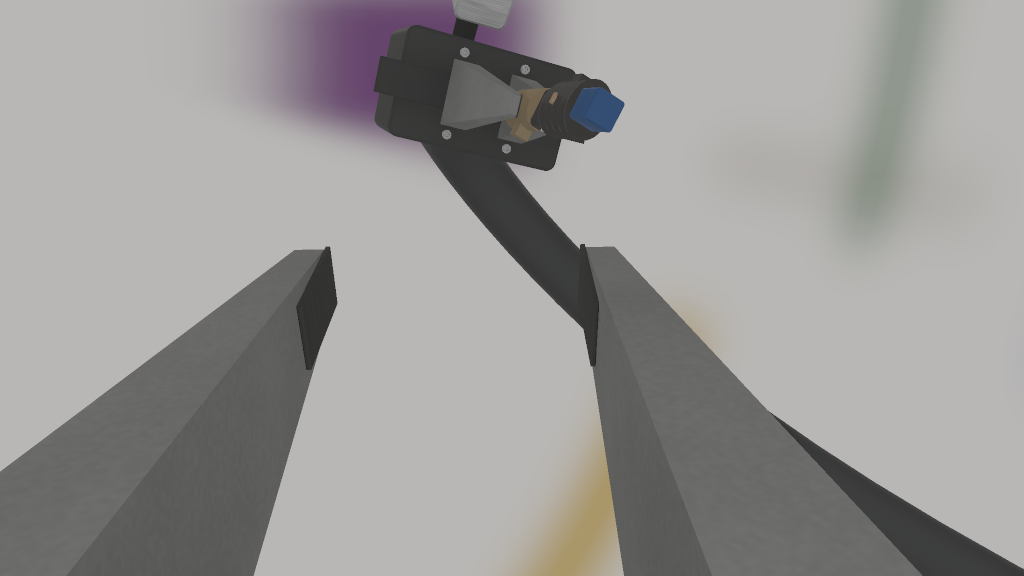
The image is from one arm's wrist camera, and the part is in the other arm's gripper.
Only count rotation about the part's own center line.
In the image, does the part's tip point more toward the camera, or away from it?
Toward
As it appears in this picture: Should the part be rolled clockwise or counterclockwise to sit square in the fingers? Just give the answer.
Counterclockwise
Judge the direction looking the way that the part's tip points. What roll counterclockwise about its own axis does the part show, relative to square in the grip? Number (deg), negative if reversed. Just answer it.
16
